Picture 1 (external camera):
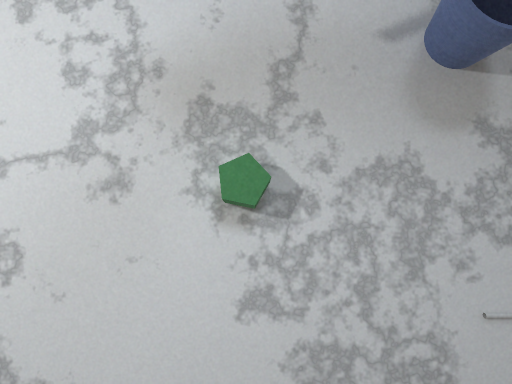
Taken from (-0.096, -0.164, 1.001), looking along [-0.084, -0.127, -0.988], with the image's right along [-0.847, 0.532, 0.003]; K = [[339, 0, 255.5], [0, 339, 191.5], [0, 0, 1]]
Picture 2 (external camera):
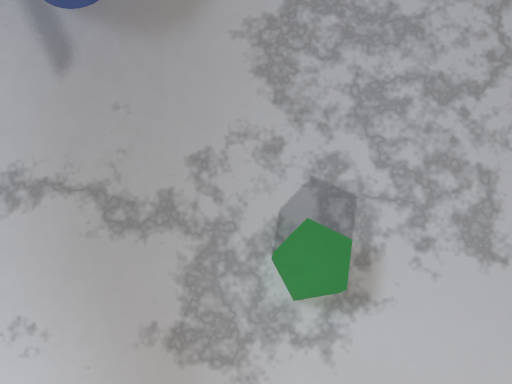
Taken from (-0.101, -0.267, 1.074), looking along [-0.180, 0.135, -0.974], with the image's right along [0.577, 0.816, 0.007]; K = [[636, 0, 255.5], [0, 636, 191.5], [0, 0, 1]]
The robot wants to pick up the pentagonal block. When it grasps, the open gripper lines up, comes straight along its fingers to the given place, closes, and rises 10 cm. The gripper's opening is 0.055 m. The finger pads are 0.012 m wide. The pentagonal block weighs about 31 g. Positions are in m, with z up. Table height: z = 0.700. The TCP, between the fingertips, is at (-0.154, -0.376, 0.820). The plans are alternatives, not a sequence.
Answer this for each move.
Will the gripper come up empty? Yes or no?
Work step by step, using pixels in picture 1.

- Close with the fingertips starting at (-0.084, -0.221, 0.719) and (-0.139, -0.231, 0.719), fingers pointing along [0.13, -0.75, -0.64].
Open fingertips: (207, 193) and (255, 150)
Their height above the table: 0.019 m
Way in: clear.
The fingers overlap it by 0.019 m from their tips.
Width at the pads: 0.042 m
Once gripped, the pads press on it head-on.
Weight: about 31 g
Center of mass: (243, 182)
The pads can hold that.
Answer: No

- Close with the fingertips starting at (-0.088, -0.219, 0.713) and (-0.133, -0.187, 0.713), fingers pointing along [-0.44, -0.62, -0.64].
Open fingertips: (212, 194) and (276, 197)
Their height above the table: 0.013 m
Way in: clear.
The fingers overlap it by 0.015 m from their tips.
Width at the pads: 0.033 m
Once gripped, the pads press on it about 20° from head-on.
Weight: about 31 g
Center of mass: (243, 182)
The pads can hold that.
Answer: No

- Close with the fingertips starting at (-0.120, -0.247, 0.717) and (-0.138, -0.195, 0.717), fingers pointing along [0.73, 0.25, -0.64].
Open fingertips: (227, 147) and (277, 186)
Their height above the table: 0.017 m
Way in: clear.
The fingers overlap it by 0.010 m from their tips.
Width at the pads: 0.031 m
Once gripped, the pads press on it about 20° from head-on.
Weight: about 31 g
Center of mass: (243, 182)
The pads can hold that.
Answer: No
